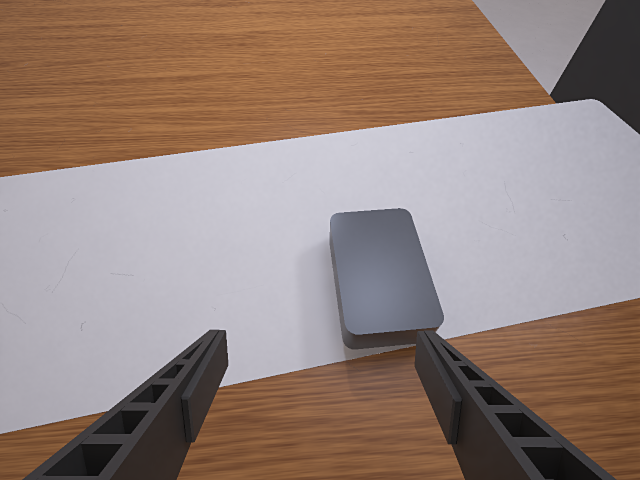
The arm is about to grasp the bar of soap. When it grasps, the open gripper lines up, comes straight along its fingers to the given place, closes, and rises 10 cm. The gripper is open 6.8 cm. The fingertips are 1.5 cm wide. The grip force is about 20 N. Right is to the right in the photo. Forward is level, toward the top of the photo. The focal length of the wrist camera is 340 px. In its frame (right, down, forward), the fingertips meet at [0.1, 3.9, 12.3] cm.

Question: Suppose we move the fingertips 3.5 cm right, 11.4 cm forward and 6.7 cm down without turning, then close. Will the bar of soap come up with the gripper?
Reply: Yes

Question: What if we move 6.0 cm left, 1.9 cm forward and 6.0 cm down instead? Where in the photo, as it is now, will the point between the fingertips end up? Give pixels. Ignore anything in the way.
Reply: [209, 349]

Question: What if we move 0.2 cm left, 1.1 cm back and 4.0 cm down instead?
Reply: [316, 401]

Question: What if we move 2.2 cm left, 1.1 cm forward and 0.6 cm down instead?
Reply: [266, 325]

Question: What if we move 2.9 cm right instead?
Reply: [400, 348]

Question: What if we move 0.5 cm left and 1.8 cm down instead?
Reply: [310, 362]

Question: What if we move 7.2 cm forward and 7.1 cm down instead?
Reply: [321, 273]

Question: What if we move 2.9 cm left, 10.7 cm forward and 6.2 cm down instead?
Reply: [279, 223]
